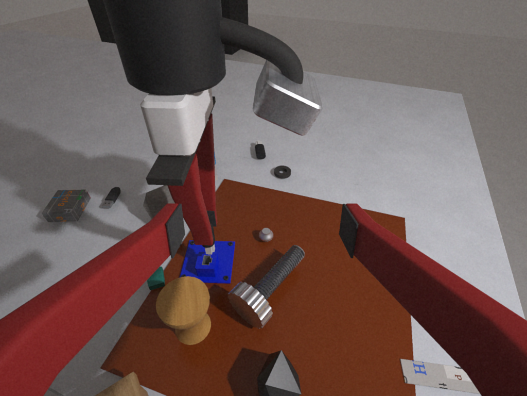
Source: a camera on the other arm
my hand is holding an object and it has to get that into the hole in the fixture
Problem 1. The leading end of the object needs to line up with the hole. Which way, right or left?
left
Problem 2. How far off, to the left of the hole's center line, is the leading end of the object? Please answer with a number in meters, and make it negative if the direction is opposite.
-0.006
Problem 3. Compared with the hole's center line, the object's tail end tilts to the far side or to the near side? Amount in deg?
Hard to tell from this view: probably between 26° to the near side and 15° to the far side. A closer look or another angle would help.
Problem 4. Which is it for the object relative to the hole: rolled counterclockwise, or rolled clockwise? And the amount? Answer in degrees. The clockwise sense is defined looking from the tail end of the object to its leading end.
Hard to tell from this view: somewhere between 24° clockwise and 5° counterclockwise. I'd look again from closer, or from another side.
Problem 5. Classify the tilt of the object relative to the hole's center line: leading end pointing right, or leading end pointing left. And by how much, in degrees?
Unclear from this view: probably between 13° left and 22° right. A closer look or another angle would help.
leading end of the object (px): (209, 250)
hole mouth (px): (206, 260)
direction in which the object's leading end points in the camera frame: [-0.01, 0.74, 0.68]
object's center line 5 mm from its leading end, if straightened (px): (209, 247)
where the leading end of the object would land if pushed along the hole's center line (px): (211, 258)
